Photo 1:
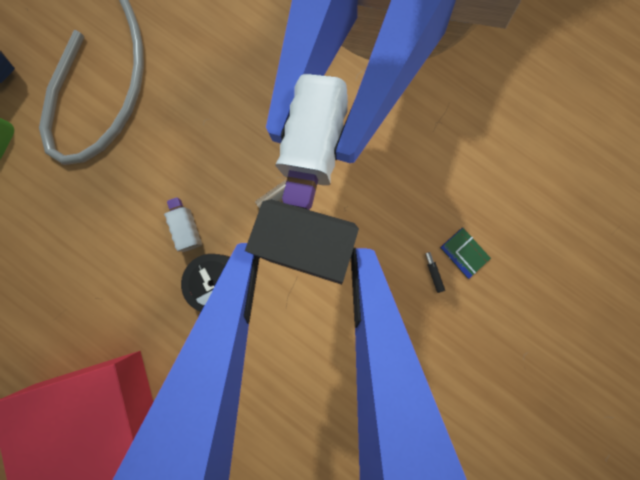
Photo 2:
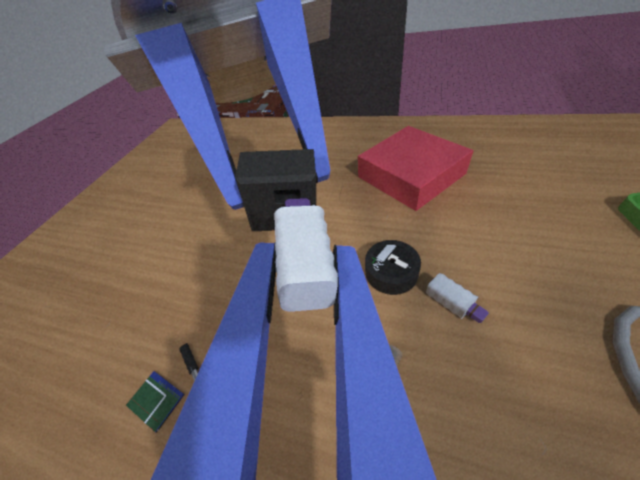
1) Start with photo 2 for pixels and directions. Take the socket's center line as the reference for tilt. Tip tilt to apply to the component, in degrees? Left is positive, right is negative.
-4°

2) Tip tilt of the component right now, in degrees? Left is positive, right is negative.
+4°

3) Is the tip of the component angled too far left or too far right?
Too far left

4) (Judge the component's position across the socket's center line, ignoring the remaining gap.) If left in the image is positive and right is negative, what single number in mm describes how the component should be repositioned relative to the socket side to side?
+3.4 mm

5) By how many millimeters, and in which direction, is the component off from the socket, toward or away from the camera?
1.6 mm away from the camera

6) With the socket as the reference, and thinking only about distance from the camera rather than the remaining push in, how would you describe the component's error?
Further from the camera than the target

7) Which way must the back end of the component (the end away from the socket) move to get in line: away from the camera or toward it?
Away from the camera
